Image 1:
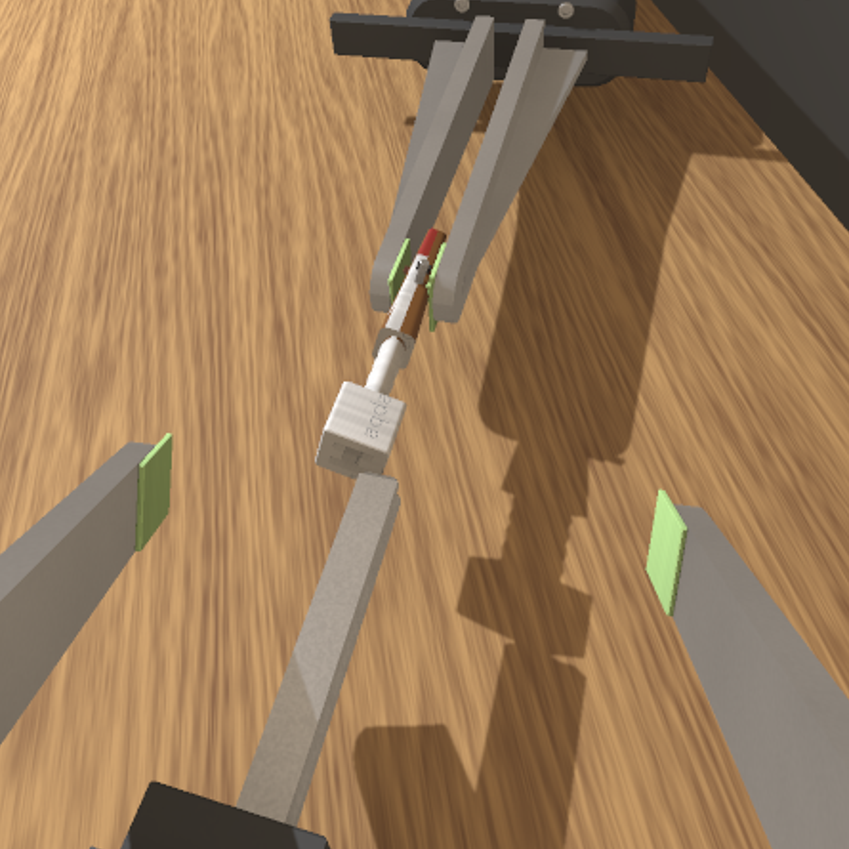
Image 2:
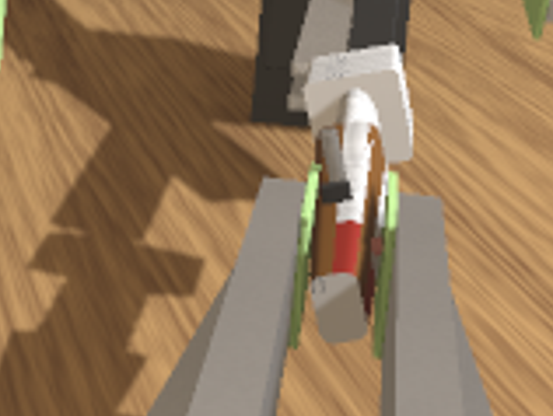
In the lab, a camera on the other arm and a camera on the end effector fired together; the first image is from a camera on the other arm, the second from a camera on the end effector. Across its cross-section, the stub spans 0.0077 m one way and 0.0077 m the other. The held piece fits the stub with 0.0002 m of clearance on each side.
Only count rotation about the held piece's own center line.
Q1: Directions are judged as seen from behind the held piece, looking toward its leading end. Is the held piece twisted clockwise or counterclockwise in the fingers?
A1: Counterclockwise
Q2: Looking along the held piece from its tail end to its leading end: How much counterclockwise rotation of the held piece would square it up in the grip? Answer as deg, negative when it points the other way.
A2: -17
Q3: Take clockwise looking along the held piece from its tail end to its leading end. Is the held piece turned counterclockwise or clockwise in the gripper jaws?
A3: Counterclockwise
